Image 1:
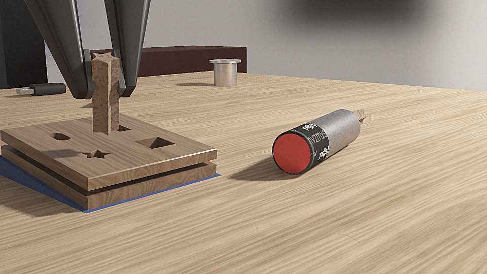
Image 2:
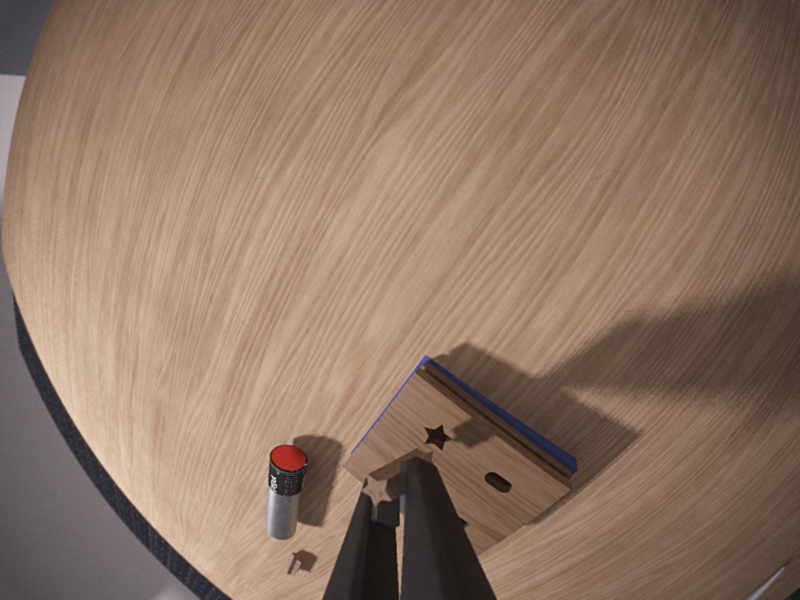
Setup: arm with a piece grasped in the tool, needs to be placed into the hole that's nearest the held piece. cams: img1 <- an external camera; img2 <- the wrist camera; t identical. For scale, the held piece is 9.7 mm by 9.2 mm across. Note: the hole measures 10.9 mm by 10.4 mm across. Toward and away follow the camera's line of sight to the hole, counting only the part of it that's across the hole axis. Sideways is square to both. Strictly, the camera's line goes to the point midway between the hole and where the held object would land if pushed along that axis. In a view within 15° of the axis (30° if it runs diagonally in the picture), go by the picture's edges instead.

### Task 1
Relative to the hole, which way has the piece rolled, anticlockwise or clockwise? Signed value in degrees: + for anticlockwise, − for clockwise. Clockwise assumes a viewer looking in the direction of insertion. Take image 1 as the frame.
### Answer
-18

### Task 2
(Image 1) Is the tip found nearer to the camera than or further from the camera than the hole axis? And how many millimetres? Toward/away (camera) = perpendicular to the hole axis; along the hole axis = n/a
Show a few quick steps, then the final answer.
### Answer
Image 1: tip at (105, 128), hole at (95, 154)
Image 2: tip at (424, 460), hole at (437, 437)
Let g be the gap along the axis, d the offset away from image 1's camera, and s the offset to the right in image 1
s ≈ 3.4 mm
In image 1 it looks 9.7 mm out along the axis: 0.95 g + 0.31 d = 9.7
In image 2 it looks 0.3 mm across the axis (right is positive): 0.76 d - 0.65 s = 0.3
Solving: g = 9.1 mm, d = 3.3 mm
=> 3.3 mm further

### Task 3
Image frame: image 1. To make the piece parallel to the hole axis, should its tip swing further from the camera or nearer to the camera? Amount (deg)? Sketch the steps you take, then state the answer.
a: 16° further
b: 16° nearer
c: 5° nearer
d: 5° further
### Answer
If it were straight, the piece would be seen about 74° from end-on
It's seen about 58° from end-on
Its rear end leans 74 - 58 = 16° nearer to the camera, so its tip points further from the camera
=> b

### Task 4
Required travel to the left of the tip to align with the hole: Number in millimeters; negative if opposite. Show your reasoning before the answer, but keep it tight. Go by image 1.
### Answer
Tip at (105, 128), hole at (95, 154)
Gap along the axis ≈ 9.1 mm
Pushed straight in, it lands at (105, 151)
Its miss has a component of 9.4 px to the right
Scale that way ≈ 2.73 px/mm
Offset = 9.4 / 2.73 = 3.4 mm
=> +3.4
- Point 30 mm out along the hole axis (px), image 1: (94, 75)
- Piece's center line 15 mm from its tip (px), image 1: (104, 93)
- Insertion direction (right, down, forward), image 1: [-0.07, 0.96, 0.28]
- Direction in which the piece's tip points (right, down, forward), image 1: [-0.13, 0.84, 0.53]
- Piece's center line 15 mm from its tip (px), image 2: (402, 474)
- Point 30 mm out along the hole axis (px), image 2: (404, 488)
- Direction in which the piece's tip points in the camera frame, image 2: [0.48, 0.12, 0.87]
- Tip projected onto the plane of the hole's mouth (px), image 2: (432, 447)
